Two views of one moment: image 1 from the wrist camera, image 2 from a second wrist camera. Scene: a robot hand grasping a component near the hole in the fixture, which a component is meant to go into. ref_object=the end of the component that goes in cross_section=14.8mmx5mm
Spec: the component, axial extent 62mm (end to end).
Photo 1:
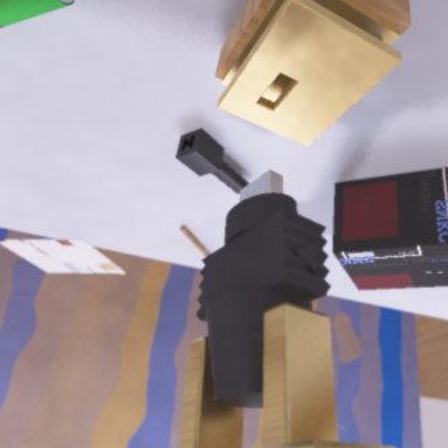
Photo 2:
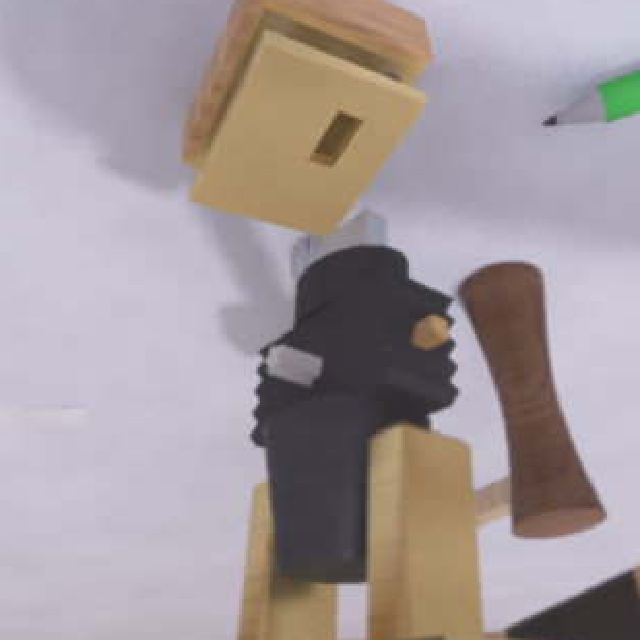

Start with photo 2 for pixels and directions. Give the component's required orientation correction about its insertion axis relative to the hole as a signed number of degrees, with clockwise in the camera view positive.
-11°

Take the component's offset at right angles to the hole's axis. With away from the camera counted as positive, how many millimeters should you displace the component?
6.1 mm

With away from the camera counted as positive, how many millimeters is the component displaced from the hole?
-6.1 mm

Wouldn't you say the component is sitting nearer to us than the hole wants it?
Yes

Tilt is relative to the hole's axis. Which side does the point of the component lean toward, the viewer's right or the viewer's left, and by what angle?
The viewer's right, 6°

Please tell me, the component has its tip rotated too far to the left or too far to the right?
Too far to the right.

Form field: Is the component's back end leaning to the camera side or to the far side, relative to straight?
The back end leans 3° to the far side.

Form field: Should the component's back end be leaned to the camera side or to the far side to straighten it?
The back end should be leaned 3° to the camera side.

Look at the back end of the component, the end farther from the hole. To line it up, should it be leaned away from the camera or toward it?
Toward it

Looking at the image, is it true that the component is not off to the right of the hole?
No

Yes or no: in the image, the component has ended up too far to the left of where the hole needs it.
No

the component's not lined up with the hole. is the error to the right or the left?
to the right
